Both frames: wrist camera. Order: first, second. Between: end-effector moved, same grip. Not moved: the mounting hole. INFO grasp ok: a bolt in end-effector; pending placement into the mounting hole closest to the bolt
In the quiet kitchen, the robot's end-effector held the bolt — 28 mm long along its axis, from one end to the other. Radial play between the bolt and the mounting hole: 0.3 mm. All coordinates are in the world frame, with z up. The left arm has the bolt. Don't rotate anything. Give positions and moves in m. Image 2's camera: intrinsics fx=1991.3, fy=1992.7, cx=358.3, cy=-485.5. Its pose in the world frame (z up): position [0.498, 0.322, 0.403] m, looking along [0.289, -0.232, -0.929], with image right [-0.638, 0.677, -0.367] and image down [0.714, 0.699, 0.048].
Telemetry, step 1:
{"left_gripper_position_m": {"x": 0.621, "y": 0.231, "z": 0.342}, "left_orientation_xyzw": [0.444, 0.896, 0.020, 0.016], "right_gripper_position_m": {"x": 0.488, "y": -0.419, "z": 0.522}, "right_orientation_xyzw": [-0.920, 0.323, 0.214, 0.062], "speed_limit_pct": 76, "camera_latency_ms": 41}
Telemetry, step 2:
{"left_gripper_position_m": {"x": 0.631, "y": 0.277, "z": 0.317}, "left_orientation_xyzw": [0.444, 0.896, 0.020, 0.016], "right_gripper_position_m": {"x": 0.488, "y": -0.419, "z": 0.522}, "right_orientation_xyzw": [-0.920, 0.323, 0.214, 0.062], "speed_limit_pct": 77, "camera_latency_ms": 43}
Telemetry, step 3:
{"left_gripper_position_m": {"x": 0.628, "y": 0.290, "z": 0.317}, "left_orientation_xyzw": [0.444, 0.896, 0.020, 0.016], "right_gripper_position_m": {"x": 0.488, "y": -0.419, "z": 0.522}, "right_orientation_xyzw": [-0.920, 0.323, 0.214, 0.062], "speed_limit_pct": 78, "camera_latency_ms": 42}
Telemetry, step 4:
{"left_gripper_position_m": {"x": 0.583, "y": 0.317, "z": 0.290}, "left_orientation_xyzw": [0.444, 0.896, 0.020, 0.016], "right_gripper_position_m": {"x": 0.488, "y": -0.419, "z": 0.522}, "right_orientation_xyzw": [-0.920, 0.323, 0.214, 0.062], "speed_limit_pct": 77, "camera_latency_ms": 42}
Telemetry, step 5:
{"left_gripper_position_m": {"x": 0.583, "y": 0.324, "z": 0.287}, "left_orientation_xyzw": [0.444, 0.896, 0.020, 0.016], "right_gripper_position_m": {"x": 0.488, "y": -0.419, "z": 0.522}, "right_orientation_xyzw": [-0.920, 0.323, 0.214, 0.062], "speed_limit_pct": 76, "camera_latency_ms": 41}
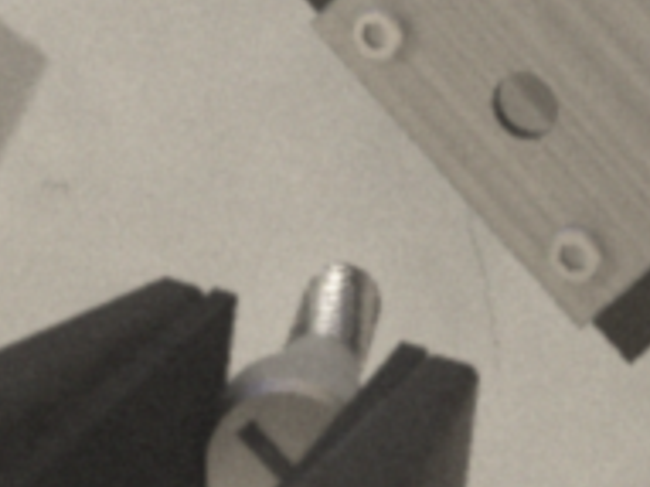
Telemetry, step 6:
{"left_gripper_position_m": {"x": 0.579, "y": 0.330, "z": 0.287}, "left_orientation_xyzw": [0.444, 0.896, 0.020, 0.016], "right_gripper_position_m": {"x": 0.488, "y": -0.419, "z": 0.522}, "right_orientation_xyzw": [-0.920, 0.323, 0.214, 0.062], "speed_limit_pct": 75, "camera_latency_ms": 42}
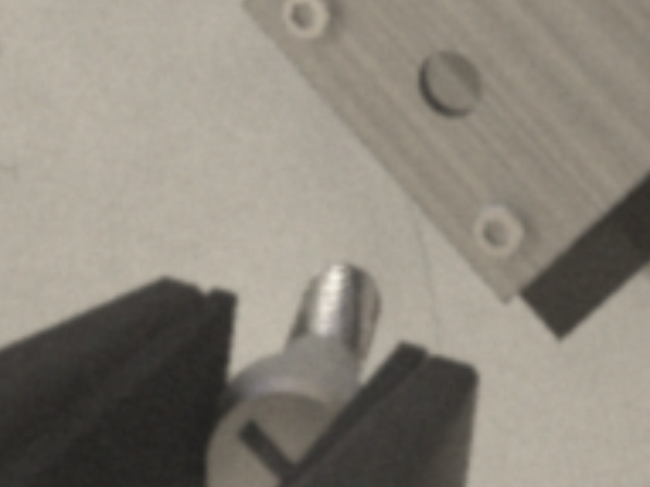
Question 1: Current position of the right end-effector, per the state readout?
{"x": 0.488, "y": -0.419, "z": 0.522}

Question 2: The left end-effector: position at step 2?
{"x": 0.631, "y": 0.277, "z": 0.317}

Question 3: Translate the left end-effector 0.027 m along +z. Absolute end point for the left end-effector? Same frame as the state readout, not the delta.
{"x": 0.579, "y": 0.330, "z": 0.314}
